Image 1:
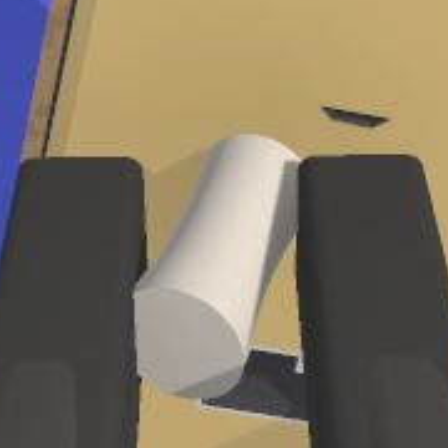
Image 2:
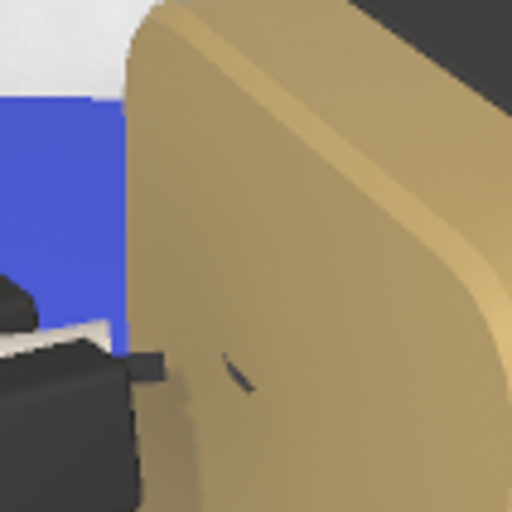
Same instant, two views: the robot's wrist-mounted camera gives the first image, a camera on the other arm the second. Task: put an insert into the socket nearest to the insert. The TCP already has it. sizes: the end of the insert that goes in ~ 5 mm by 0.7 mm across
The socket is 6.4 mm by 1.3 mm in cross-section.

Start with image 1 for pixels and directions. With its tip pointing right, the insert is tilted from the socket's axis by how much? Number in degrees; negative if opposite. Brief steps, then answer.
Tip at (273, 151)
20 mm back along its center line: (201, 297)
If it were straight, that would be at (286, 317)
The difference has a component of 82.1 px left
At about 13.1 px/mm, that's 82.1 / 13.1 = 6.3 mm
Its rear end leans asin(6.3 / 20) = 18° that way, so its tip points right
Answer: 18
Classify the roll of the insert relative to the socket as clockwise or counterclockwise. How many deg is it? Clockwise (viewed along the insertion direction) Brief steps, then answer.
Across its tip, its midline runs from (249, 140) to (298, 161)
Matched to the socket, that would run from (249, 141) to (298, 160)
So it's rolled about 1° clockwise
Answer: 1° clockwise
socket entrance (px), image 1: (353, 118)
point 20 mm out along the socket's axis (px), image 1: (380, 273)
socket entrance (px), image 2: (238, 377)
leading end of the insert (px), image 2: (165, 368)
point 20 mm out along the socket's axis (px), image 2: (31, 432)
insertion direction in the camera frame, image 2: [0.86, -0.20, 0.47]
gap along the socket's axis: 4.0 mm
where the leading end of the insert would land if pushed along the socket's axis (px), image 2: (203, 358)
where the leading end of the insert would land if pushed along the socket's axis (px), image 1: (271, 124)
